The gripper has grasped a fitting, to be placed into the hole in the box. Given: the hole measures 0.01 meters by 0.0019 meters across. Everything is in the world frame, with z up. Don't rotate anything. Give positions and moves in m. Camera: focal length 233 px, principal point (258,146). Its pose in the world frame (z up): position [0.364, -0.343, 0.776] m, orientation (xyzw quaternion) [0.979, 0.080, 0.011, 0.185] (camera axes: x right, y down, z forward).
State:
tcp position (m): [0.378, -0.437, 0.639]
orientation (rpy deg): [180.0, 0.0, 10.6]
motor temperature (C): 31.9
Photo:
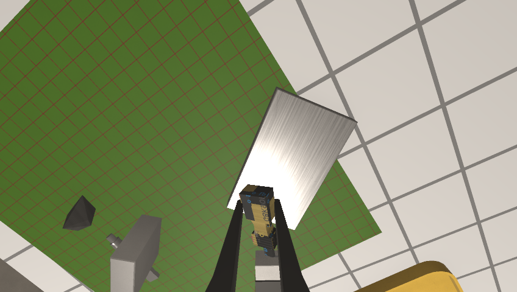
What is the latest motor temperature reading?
31.9 C

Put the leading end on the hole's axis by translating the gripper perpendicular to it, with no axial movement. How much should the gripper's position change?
[0.004, 0.001, -0.009]
